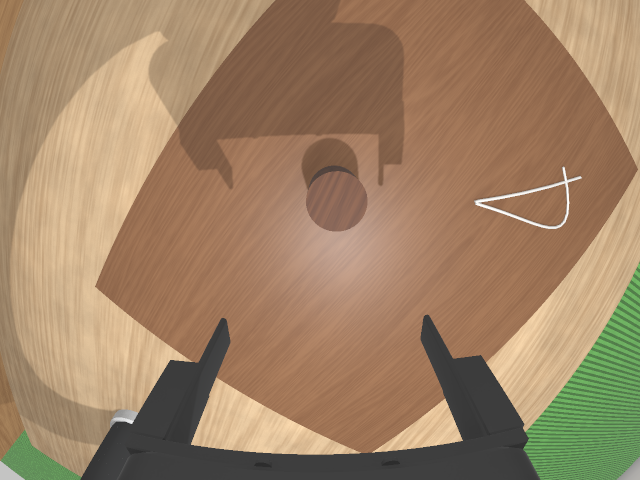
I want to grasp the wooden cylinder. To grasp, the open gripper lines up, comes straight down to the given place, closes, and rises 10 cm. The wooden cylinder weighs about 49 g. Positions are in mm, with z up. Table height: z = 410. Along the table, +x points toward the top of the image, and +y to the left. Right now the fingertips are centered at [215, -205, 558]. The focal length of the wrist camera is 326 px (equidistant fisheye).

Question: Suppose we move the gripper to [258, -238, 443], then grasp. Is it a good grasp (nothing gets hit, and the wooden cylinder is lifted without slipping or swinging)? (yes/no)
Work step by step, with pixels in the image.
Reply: Open fingertips: [304, 201] and [425, 200]
Their height above the table: 33 mm
Way in: clear.
The fingers overlap it by 20 mm from their tips.
Width at the pads: 44 mm
Once gripped, the pads press on it head-on.
Weight: about 49 g
Center of mass: [335, 195], 3 mm horizontally from the middle of where it's gripped
The pads can hold that.
Answer: yes

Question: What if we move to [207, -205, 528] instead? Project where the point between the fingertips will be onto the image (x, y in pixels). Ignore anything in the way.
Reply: [324, 315]

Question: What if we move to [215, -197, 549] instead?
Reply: [310, 322]
